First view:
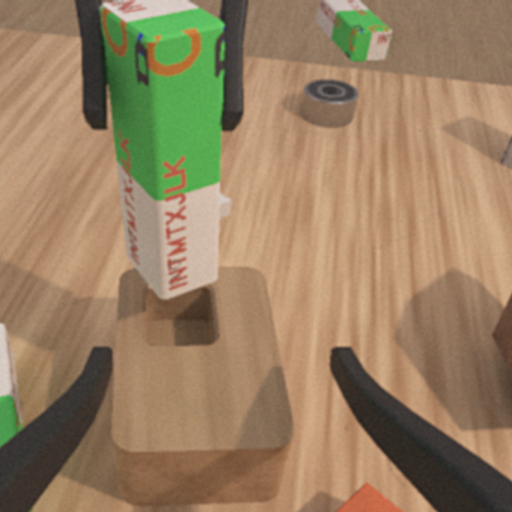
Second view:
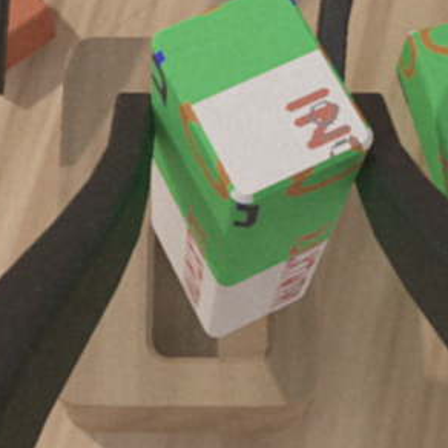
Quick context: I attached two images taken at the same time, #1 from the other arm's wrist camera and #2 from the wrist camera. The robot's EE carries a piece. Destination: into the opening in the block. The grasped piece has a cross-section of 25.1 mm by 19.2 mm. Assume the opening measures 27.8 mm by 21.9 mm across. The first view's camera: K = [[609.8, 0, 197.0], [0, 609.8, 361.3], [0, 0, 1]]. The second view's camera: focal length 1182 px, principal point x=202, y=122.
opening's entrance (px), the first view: x=179, y=312
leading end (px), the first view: x=171, y=268
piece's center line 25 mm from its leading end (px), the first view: x=168, y=195
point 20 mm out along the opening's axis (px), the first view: x=180, y=263
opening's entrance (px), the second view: x=210, y=284
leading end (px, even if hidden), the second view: x=227, y=255
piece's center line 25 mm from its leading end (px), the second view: x=236, y=208
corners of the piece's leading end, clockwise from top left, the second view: x=153, y=218, x=241, y=178, x=303, y=292, x=212, y=336
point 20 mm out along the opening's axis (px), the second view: x=211, y=251
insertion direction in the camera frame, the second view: [-0.01, 0.41, 0.91]
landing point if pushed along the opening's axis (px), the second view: x=224, y=284
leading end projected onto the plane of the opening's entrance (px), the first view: x=171, y=312

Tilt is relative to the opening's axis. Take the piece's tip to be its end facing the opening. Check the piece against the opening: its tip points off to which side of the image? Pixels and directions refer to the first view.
Right

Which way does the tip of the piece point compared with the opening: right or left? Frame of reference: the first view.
Right

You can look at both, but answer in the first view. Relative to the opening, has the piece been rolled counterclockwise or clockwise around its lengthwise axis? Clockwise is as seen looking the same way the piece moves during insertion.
counterclockwise

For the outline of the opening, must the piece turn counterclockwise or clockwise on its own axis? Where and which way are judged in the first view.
clockwise

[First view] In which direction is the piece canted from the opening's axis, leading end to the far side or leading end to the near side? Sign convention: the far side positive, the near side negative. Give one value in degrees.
-1

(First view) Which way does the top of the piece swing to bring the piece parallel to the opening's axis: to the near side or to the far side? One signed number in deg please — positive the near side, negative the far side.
1

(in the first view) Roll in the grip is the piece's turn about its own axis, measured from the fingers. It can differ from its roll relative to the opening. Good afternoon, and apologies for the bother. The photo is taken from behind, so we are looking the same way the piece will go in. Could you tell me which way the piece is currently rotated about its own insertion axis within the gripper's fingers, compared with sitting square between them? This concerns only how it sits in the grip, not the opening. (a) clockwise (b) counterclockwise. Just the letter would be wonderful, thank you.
b

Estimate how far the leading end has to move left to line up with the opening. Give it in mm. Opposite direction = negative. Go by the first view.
-2.8
